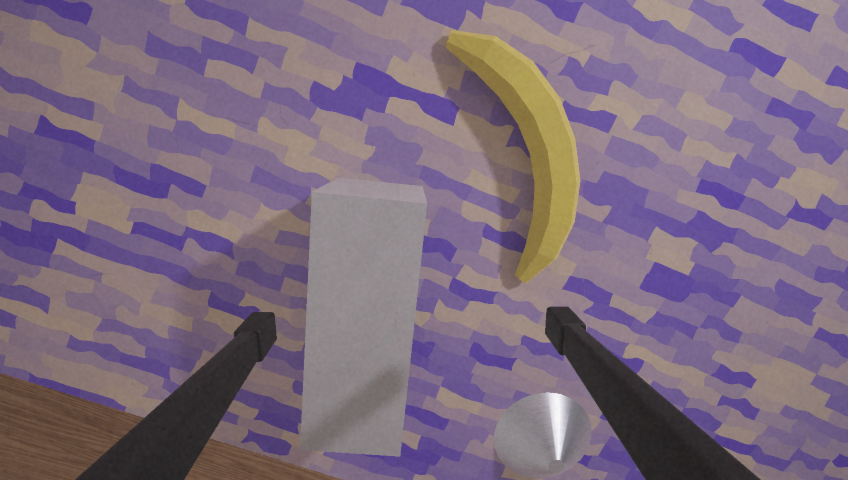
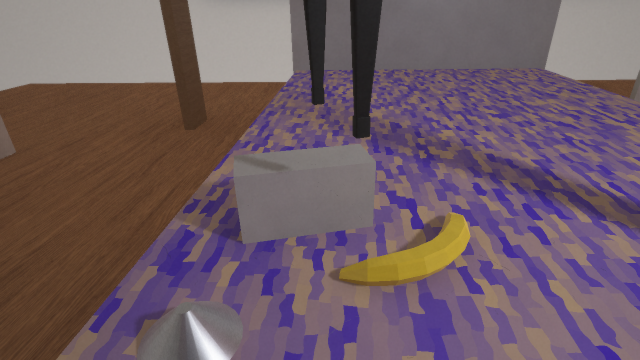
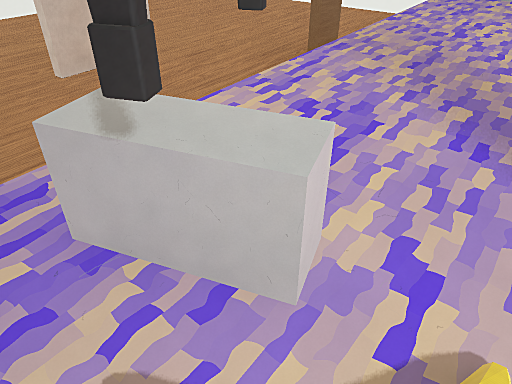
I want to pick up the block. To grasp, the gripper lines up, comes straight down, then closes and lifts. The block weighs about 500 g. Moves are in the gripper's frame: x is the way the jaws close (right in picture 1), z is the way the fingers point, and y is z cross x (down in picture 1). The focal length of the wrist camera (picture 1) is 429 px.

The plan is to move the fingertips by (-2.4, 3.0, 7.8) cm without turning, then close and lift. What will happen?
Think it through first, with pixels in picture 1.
Open fingertips: (279, 317) and (458, 314)
Their height above the table: 4.4 cm
Way in: clear.
The fingers overlap it by 3.1 cm from their tips.
Width at the pads: 5.4 cm
Once gripped, the pads press on it about 5° from head-on.
Weight: about 500 g
Center of mass: (366, 306), 0.4 cm horizontally from the middle of where it's gripped
The pads can hold that.
Answer: It's held firmly, and lifts cleanly.

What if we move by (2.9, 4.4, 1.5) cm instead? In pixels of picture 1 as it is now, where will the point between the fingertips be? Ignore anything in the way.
(480, 402)

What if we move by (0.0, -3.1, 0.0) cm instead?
(410, 243)

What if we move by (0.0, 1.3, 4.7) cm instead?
(411, 308)

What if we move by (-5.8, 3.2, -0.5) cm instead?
(262, 408)

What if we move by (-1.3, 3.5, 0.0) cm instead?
(380, 405)

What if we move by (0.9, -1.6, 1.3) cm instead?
(432, 271)

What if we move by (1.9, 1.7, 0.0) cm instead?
(461, 362)

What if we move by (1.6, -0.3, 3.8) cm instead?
(445, 281)
